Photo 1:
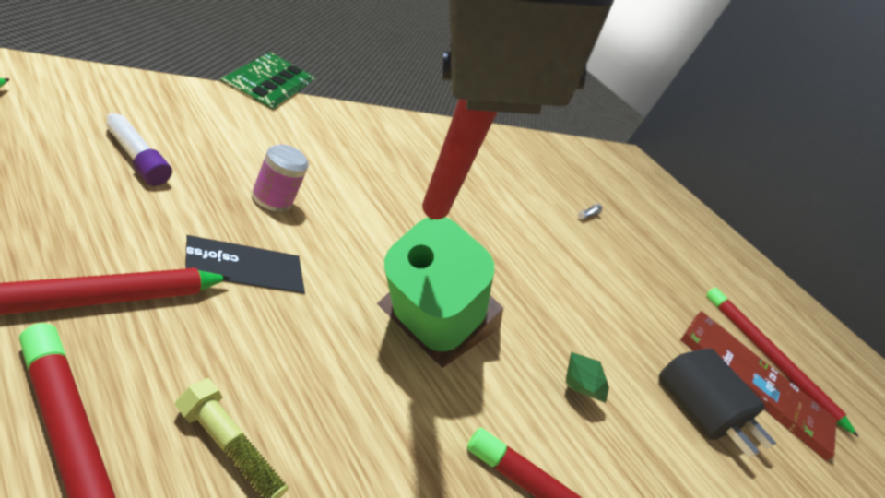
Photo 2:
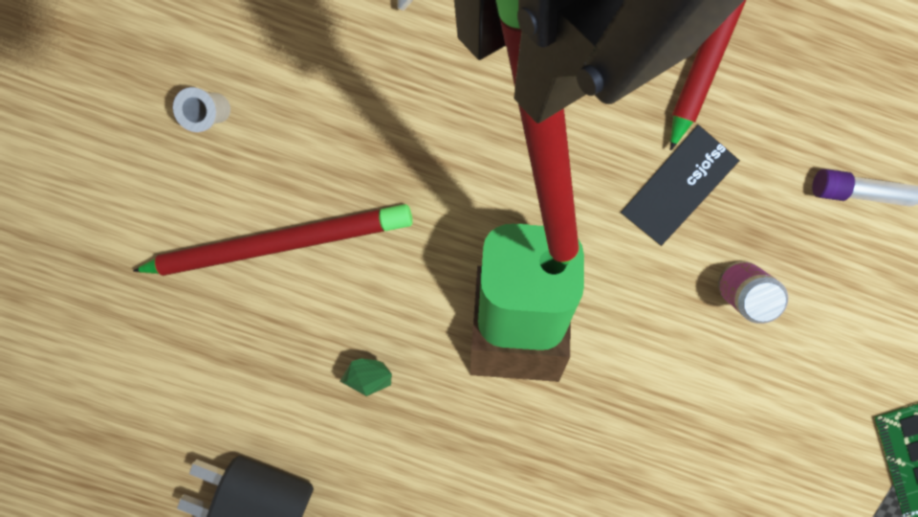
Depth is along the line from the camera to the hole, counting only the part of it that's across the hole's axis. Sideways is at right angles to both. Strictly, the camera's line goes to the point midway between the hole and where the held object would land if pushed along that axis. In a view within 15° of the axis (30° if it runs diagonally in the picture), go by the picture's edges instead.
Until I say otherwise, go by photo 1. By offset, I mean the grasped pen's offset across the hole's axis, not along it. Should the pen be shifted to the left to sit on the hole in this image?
Yes
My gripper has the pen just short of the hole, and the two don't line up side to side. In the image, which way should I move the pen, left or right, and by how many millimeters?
Left, 5 mm
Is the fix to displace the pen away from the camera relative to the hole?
No
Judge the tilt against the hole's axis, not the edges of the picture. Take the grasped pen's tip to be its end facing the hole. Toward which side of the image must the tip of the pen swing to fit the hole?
Right
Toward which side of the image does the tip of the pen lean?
Left
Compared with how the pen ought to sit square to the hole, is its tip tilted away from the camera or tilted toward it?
Away from the camera
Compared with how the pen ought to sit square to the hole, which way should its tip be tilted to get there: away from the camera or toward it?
Toward it
